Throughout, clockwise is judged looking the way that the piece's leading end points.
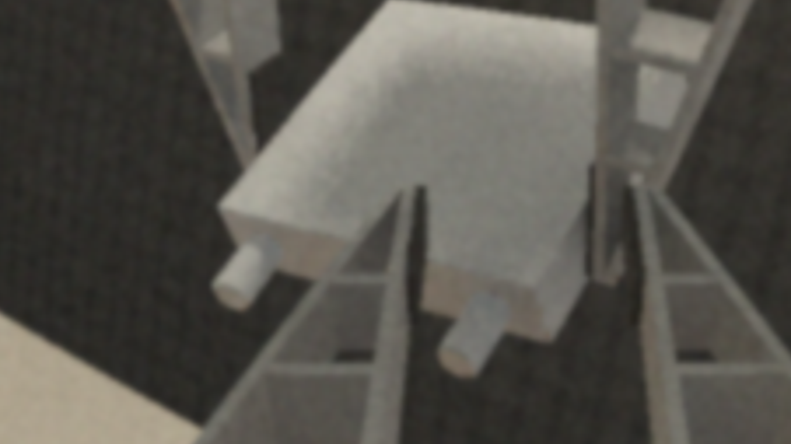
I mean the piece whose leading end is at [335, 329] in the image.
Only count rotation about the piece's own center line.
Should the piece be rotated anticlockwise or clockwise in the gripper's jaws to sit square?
anticlockwise
